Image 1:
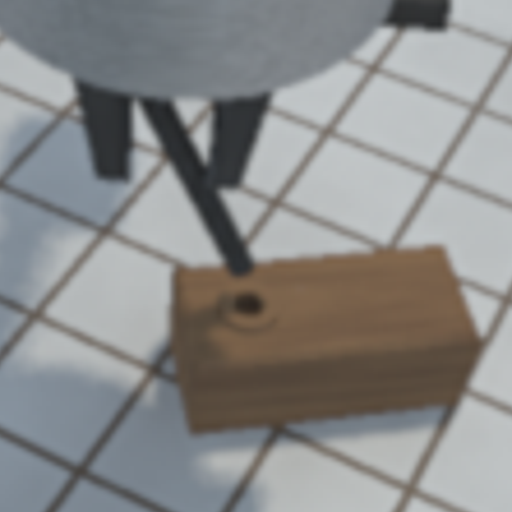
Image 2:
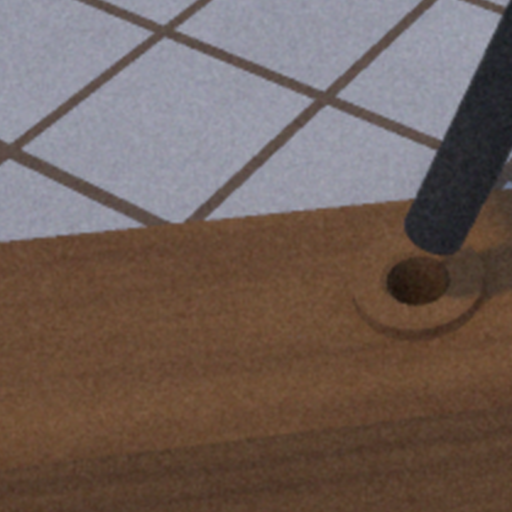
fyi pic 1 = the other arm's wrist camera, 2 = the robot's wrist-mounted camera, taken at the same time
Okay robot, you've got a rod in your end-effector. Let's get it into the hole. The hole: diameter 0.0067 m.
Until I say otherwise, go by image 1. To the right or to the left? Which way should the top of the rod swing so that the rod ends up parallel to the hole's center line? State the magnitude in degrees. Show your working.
Tip at [241, 265]
50 mm back along its center line: [159, 108]
If it were straight, that would be at [264, 81]
The difference has a component of 101.1 px to the left
At about 5.48 px/mm, that's 101.1 / 5.48 = 18.4 mm
Its top leans asin(18.4 / 50) = 22° that way, so its tip points to the right
=> Right, 22°
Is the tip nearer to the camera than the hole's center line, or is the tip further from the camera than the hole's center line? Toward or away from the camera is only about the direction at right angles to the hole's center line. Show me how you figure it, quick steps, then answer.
Image 1: tip at [241, 265], hole at [249, 303]
Image 2: tip at [433, 231], hole at [418, 276]
Let g be the gap along the axis, d the offset away from image 1's camera, and s the offset to the right in image 1
s ≈ -2.6 mm
In image 1 it looks 7.5 mm out along the axis: 0.66 g + 0.75 d + 0.01 s = 7.5
In image 2 it looks 4.2 mm out along the axis: 0.65 g - 0.73 d + 0.22 s = 4.2
Solving: g = 9.4 mm, d = 1.8 mm
=> Further
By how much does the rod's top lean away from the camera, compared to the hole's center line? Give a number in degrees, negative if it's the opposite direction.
-8
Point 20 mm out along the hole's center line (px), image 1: [257, 238]
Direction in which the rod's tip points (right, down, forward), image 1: [0.30, 0.56, 0.77]
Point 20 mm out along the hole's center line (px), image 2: [404, 135]
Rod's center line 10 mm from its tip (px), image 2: [470, 158]
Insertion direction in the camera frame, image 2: [-0.01, 0.75, 0.67]
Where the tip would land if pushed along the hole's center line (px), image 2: [438, 293]
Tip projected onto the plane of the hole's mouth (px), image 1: [238, 295]
